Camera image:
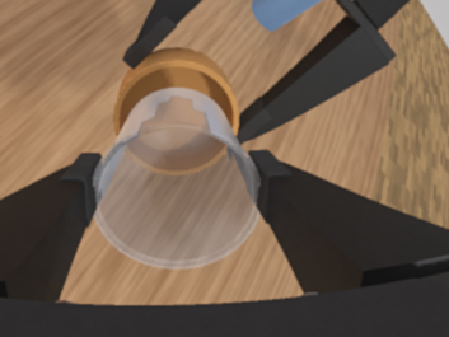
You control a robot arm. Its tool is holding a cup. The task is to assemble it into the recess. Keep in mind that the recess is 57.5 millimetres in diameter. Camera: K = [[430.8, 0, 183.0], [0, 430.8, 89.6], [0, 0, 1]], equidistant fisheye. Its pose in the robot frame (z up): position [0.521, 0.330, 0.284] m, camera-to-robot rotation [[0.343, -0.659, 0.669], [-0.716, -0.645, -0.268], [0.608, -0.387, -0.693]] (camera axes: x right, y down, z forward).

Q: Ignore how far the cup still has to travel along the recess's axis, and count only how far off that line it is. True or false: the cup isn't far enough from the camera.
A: True
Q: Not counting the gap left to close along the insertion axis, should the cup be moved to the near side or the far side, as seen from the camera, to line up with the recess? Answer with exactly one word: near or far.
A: far
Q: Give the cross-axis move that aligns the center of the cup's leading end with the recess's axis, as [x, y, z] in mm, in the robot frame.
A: [-1.6, -3.5, -2.6]
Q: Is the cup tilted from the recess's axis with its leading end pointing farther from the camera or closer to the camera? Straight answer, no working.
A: Farther
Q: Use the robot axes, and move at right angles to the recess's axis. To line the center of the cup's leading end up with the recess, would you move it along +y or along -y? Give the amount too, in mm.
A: -y, 3.5 mm
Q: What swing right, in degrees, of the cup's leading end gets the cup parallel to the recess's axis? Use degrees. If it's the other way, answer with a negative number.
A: -2
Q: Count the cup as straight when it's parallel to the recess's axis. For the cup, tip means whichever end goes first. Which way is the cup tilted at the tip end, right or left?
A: Right
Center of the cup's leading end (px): (177, 138)
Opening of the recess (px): (176, 121)
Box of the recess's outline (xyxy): [119, 67, 233, 170]
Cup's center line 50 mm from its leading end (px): (176, 200)
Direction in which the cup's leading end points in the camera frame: [-0.01, -0.31, 0.95]
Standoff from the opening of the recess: 27.7 mm
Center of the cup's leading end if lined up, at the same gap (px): (178, 147)
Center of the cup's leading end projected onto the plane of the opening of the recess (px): (175, 113)
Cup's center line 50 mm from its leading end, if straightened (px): (180, 205)
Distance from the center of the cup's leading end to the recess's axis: 4.7 mm
